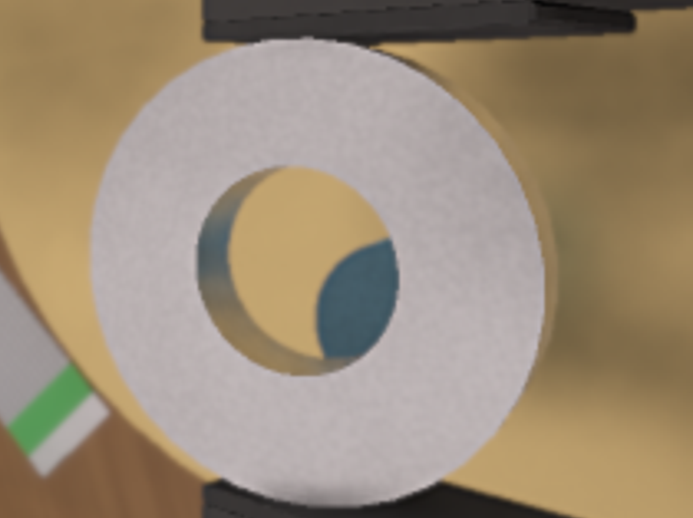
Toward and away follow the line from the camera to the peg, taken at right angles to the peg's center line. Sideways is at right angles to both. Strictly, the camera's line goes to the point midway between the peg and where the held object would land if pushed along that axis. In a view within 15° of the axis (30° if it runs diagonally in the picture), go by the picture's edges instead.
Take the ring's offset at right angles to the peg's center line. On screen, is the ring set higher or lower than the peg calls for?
higher

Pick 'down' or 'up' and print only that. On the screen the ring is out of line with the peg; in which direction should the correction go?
down

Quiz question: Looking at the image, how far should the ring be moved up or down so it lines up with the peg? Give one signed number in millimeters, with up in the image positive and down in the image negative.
-8.2 mm
